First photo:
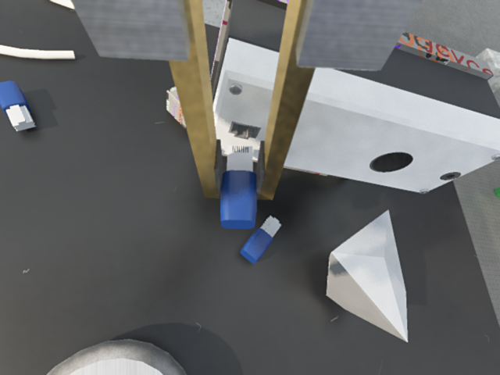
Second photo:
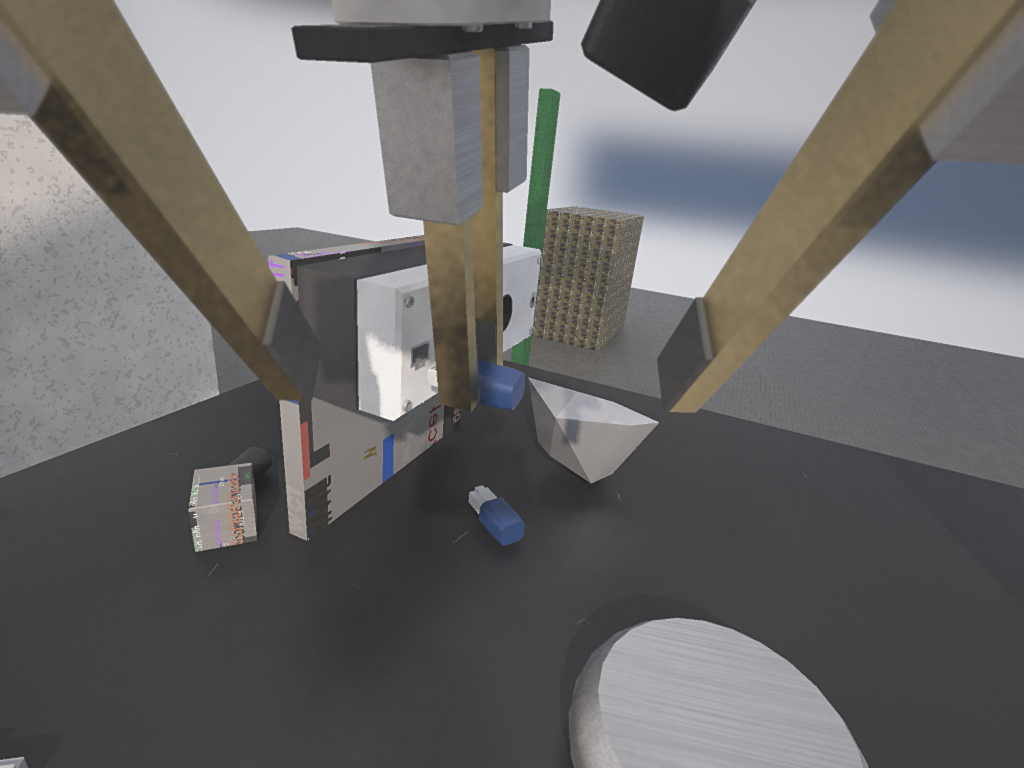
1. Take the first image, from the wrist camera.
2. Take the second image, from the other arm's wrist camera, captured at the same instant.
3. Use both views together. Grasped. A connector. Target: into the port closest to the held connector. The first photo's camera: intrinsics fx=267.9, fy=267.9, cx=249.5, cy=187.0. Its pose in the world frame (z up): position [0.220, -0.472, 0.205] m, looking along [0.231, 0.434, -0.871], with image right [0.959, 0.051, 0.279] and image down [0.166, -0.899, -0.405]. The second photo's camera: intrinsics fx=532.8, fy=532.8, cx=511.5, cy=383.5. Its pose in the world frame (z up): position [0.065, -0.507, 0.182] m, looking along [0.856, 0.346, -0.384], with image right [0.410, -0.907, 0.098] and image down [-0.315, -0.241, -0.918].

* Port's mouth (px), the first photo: (244, 130)
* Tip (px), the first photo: (240, 149)
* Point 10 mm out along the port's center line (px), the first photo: (243, 147)
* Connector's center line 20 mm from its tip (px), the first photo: (239, 186)
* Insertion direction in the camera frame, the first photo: [0.05, -0.90, 0.43]
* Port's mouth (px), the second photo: (420, 353)
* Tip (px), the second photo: (434, 370)
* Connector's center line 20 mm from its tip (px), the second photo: (477, 381)
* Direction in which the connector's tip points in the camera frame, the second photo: [-0.92, -0.23, 0.31]
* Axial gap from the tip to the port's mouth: 7.0 mm
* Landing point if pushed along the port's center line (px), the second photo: (420, 366)
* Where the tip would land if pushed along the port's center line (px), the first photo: (241, 137)

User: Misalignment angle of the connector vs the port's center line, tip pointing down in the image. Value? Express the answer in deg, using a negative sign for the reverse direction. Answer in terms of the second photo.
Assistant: 1

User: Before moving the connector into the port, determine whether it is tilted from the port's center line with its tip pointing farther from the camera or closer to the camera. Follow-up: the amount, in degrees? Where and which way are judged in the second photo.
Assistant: 2 deg closer

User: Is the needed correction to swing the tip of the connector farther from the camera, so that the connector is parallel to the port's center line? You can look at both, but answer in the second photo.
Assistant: Yes

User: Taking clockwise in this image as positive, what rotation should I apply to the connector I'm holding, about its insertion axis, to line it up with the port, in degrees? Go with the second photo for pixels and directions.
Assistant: +13°

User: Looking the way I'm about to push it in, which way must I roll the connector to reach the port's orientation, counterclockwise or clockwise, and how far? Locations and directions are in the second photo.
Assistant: Clockwise, 13°.

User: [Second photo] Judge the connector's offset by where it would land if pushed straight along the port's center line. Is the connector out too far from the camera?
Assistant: Yes

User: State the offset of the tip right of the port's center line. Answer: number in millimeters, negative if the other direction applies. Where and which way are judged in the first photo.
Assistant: -1.2

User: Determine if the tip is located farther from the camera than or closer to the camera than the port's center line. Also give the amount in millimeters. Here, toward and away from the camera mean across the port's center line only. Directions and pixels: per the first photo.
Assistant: 5.7 mm farther

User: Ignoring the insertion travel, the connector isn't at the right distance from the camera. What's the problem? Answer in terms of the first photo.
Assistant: It's too far from the camera.
